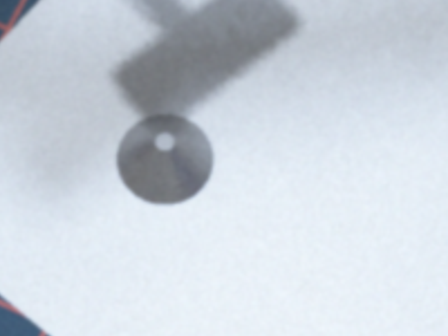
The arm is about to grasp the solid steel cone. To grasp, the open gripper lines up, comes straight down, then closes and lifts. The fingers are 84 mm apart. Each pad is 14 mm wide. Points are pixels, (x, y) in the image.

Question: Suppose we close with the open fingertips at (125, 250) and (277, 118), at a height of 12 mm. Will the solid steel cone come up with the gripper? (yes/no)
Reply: no
